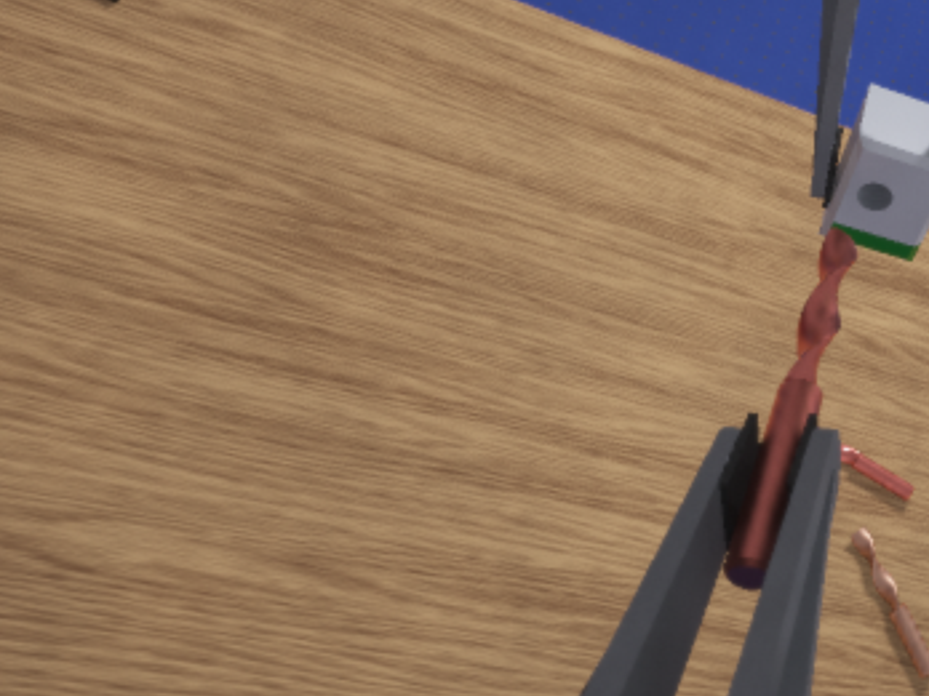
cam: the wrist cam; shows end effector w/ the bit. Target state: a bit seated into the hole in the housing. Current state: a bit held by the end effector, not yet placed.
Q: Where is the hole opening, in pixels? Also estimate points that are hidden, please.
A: [874, 197]
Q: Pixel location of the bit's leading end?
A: [843, 239]
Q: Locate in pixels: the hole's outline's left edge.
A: [856, 193]
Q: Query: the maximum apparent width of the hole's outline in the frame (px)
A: 36 px
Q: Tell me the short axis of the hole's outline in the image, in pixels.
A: 27 px
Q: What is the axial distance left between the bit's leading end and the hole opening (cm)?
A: 1.61 cm
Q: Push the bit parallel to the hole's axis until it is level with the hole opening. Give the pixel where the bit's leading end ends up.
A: [852, 197]
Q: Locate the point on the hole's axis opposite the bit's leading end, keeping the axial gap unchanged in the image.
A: [867, 239]
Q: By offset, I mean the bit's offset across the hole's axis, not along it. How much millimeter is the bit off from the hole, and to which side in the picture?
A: 5.7 mm to the left
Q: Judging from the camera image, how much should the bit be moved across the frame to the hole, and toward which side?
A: 5.7 mm toward the right
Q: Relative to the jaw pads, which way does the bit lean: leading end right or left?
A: right
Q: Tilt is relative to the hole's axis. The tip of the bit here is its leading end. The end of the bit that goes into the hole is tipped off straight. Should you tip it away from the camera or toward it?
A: toward
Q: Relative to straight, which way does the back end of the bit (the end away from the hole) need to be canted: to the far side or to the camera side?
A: Far side
